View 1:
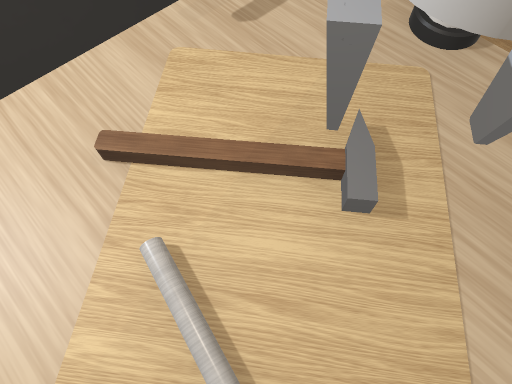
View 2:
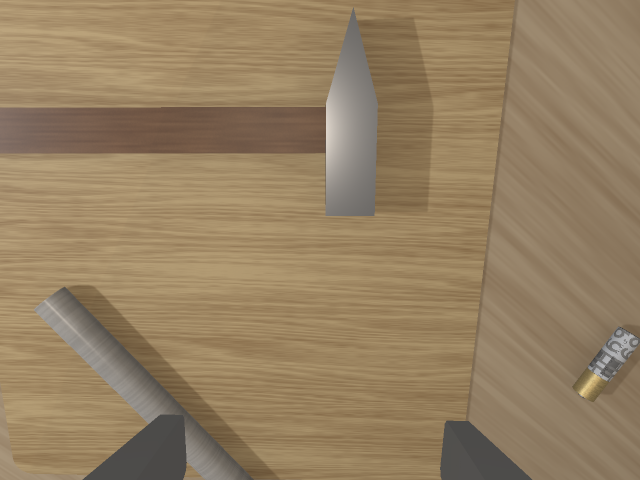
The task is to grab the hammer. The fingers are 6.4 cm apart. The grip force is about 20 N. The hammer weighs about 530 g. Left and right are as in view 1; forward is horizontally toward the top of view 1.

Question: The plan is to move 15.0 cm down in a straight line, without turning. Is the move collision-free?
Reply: Yes.
